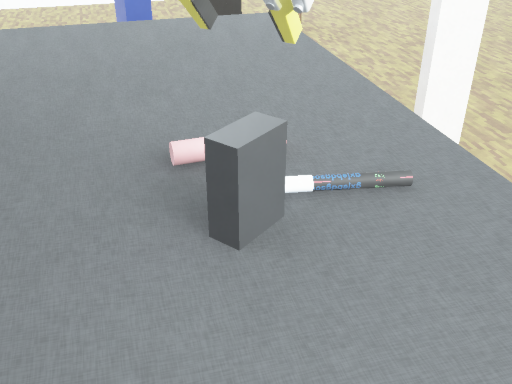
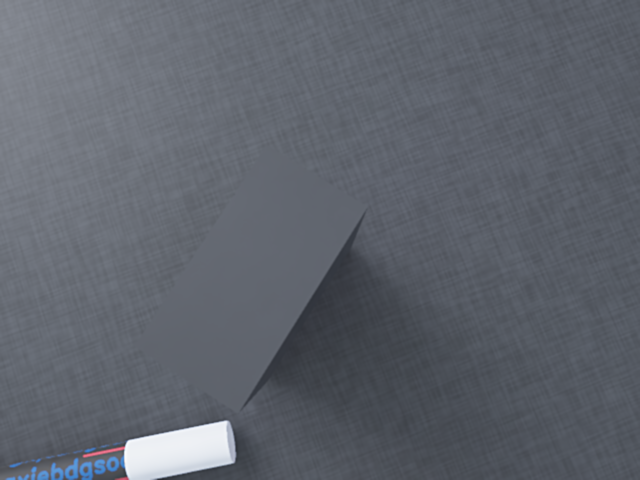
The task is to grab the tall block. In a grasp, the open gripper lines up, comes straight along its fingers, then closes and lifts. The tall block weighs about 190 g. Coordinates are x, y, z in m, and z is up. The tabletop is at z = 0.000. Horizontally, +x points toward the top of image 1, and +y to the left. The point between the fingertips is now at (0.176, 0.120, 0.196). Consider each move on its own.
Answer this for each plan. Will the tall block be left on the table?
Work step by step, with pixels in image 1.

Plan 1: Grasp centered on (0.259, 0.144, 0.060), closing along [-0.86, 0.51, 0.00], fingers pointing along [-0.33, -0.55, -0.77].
Open fingertips: (205, 182) and (237, 158)
Their height above the table: 0.060 m
Way in: a finger hits the tall block at (237, 150).
Answer: Yes

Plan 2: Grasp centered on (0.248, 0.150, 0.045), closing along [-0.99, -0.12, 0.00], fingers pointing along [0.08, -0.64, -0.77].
Open fingertips: (213, 178) and (216, 207)
Their height above the table: 0.045 m
Way in: clear.
The fingers overlap it by 0.015 m from their tips.
They meet a corner or a slope.
That's too steep for friction to hold.
Answer: Yes

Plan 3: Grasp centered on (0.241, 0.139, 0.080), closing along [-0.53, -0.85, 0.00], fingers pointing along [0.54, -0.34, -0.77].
Open fingertips: (201, 151) and (252, 166)
Their height above the table: 0.080 m
Way in: clear.
The fingers overlap it by 0.015 m from their tips.
Width at the pads: 0.033 m
Once gripped, the pads press on it head-on.
Weight: about 190 g
Center of mass: (247, 179)
The pads can hold that.
Answer: No
